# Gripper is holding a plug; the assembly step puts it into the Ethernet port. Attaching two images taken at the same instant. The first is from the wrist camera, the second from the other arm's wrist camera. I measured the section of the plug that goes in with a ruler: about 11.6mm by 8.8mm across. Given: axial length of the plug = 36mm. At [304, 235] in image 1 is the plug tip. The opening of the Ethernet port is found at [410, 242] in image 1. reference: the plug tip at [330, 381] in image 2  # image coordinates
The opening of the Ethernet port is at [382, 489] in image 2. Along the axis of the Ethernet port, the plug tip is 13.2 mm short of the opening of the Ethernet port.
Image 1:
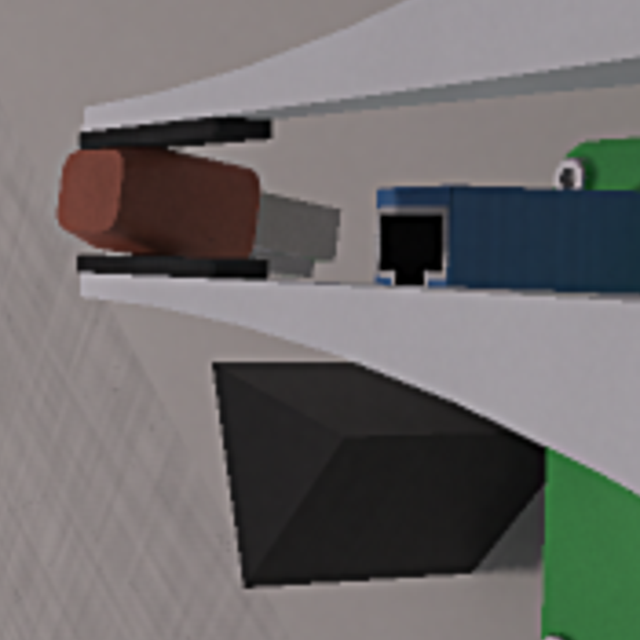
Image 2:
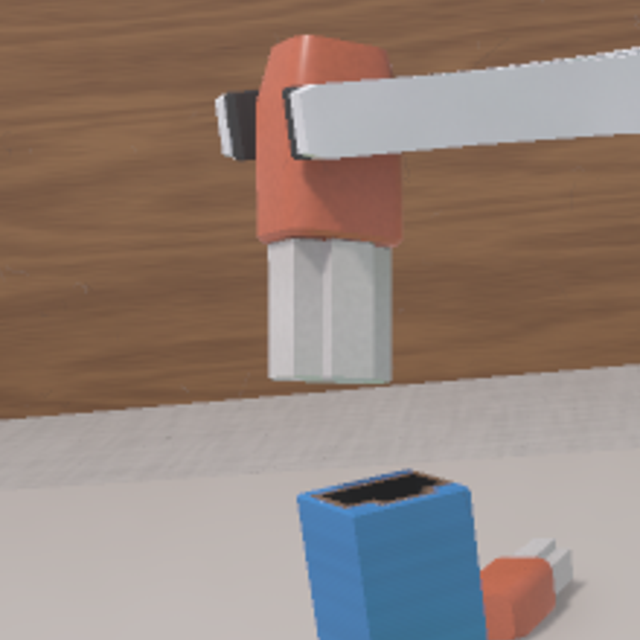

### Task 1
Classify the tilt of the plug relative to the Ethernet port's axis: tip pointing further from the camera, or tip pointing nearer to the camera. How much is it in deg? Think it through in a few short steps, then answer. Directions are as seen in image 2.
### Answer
If it were straight, the plug would be seen about 81° from end-on
It's seen about 93° from end-on
Its rear end leans 93 - 81 = 12° further from the camera, so its tip points nearer to the camera
Answer: nearer, 12°
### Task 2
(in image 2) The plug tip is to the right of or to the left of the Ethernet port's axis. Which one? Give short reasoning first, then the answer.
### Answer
Tip at [330, 381], Ethernet port at [382, 489]
Gap along the axis ≈ 13.2 mm
Pushed straight in, it lands at [346, 496]
Its miss has a component of 35.9 px to the left
Scale that way ≈ 8.89 px/mm
Offset = 35.9 / 8.89 = 4.0 mm
Answer: left
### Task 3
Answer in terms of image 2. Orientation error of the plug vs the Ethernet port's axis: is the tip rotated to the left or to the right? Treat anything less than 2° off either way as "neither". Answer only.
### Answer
left
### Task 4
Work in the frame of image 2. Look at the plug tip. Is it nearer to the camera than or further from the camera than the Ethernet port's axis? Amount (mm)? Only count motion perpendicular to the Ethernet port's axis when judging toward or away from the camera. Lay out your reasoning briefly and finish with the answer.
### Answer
Image 2: tip at [330, 381], Ethernet port at [382, 489]
Image 1: tip at [304, 235], Ethernet port at [410, 242]
Let g be the gap along the axis, d the offset away from image 2's camera, and s the offset to the right in image 2
s ≈ -4.0 mm
In image 2 it looks 12.5 mm out along the axis: 0.97 g + 0.23 d = 12.5
In image 1 it looks -0.7 mm across the axis (down is positive): -0.9 d + 0.43 s = -0.7
Solving: g = 13.2 mm, d = -1.1 mm
Answer: nearer, 1.1 mm
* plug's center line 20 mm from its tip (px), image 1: [189, 211]
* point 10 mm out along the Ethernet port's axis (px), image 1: [344, 241]
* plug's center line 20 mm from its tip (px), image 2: [330, 198]
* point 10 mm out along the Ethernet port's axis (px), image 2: [370, 403]
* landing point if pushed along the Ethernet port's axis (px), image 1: [390, 236]
